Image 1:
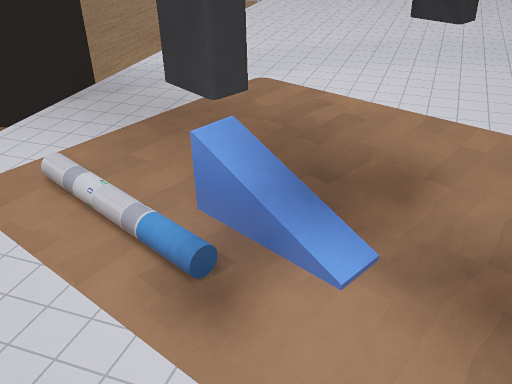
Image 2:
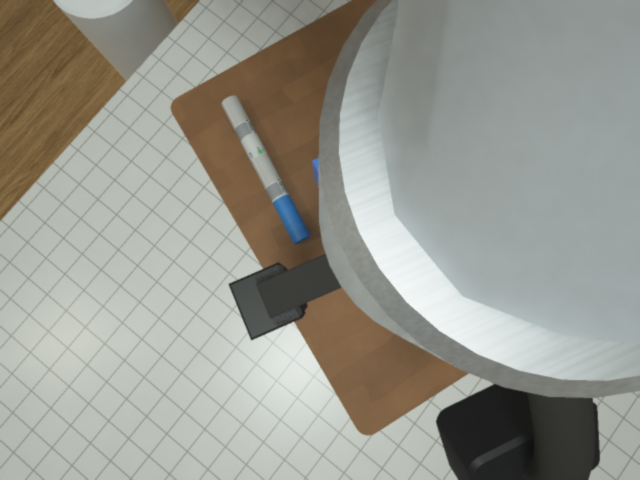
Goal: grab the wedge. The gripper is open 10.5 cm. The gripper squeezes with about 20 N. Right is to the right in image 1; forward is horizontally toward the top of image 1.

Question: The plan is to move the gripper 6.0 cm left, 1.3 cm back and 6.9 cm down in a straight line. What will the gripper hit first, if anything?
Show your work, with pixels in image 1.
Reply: Path of the gripper's tip: (347, 45) to (183, 239)
Height above the table: 10.2 cm to 3.3 cm
Nothing is in the way.
Answer: Nothing
